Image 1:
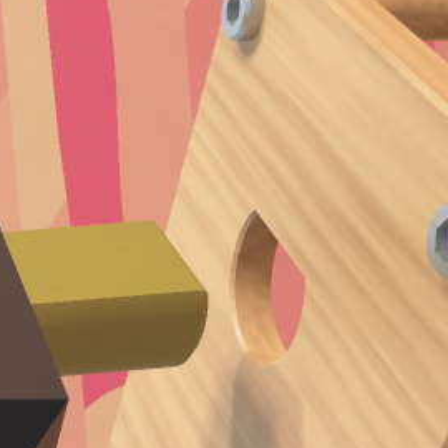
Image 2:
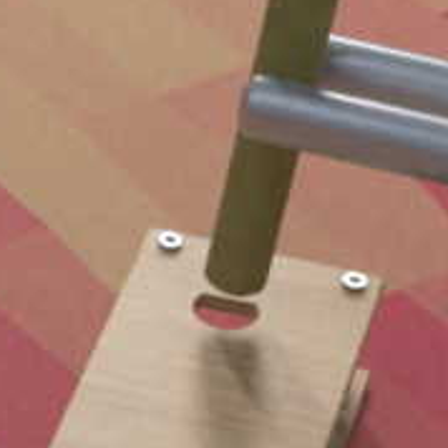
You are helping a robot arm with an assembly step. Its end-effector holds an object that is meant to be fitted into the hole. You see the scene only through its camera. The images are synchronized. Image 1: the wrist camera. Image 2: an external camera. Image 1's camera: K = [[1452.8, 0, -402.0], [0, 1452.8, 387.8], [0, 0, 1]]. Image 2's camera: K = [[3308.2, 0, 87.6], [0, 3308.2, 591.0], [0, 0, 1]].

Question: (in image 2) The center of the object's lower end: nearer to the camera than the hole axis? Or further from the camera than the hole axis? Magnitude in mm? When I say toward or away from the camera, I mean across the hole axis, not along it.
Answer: 0 mm
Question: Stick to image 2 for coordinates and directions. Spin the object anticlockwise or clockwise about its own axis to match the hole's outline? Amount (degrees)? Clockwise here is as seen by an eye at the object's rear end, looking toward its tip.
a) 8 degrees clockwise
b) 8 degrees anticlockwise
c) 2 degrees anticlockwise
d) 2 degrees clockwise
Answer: c
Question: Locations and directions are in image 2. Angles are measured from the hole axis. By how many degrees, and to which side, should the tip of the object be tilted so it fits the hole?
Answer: 5° to the right
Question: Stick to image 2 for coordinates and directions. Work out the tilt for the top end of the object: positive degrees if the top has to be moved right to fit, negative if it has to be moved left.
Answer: -5°
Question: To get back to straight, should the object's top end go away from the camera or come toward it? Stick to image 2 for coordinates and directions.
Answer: Away
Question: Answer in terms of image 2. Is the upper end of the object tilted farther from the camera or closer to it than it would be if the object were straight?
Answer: closer
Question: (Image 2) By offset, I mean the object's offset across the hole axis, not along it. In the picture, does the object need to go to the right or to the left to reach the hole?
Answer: It needs to go to the left.
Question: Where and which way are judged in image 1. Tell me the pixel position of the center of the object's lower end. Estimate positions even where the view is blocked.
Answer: (175, 289)
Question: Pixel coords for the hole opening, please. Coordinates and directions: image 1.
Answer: (265, 284)
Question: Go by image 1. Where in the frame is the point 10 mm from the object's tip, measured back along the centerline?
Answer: (55, 299)
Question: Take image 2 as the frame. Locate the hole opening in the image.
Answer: (225, 309)
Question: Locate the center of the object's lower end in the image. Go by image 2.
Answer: (234, 278)
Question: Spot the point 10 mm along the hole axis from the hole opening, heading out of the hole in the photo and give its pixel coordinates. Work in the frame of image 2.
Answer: (231, 267)
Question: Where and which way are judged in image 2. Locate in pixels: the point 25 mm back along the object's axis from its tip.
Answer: (259, 176)
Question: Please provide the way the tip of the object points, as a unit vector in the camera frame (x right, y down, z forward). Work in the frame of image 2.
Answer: [-0.16, 0.71, 0.68]
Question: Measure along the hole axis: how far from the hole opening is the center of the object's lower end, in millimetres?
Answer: 8 mm
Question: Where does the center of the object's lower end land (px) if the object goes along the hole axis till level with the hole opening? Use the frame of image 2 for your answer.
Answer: (230, 310)
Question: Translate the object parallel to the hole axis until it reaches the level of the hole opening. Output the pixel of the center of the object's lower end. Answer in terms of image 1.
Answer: (269, 289)
